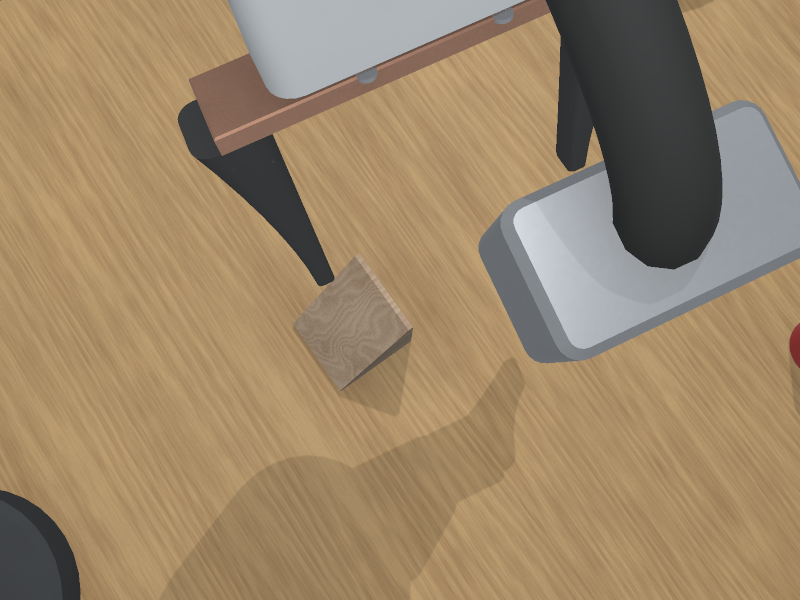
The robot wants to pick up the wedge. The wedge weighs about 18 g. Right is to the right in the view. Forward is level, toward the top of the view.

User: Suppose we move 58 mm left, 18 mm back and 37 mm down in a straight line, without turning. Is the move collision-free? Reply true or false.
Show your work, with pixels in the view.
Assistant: Path of the gripper's tip: [447, 215] to [282, 291]
Height above the table: 86 mm to 49 mm
Nothing is in the way.
Answer: true
